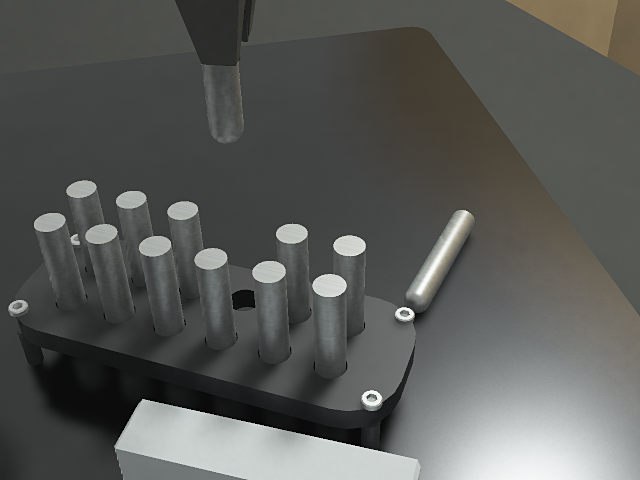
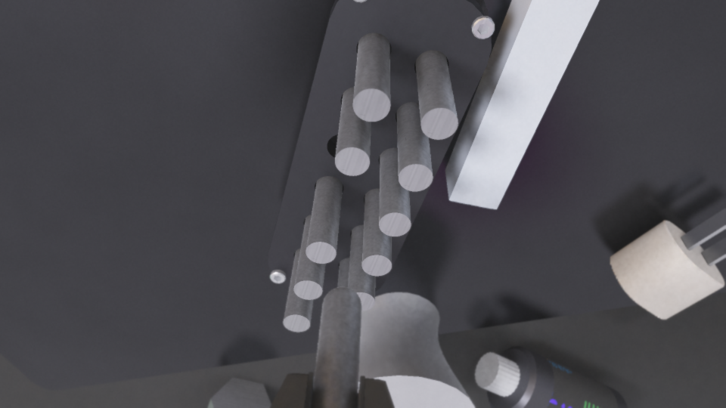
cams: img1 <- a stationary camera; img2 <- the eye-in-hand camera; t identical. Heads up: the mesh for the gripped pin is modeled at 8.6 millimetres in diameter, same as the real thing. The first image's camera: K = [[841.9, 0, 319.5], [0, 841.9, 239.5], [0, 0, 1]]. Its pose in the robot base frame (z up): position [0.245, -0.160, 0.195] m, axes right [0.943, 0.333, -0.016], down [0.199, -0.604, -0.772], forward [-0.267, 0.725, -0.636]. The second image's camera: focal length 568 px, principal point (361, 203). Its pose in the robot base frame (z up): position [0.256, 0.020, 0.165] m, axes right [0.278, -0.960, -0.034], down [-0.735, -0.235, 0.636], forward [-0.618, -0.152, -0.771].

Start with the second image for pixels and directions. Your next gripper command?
Move the gripped pin 3.7 mm left and 1.0 mm away from the camera. Then push it straight in.
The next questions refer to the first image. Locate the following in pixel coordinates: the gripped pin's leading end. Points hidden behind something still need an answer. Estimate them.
(227, 140)
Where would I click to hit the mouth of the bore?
(244, 300)
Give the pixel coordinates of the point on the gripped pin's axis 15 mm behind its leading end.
(222, 87)
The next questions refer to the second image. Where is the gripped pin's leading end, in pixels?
(343, 292)
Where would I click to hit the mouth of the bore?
(342, 147)
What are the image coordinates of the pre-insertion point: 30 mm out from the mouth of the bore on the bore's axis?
(335, 211)
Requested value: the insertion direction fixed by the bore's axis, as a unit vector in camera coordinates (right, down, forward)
[0.03, -0.64, 0.77]
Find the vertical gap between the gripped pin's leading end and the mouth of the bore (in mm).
58.6 mm
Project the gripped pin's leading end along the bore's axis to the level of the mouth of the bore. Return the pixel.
(354, 145)
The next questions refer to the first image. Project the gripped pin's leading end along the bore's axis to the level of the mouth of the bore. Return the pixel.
(244, 309)
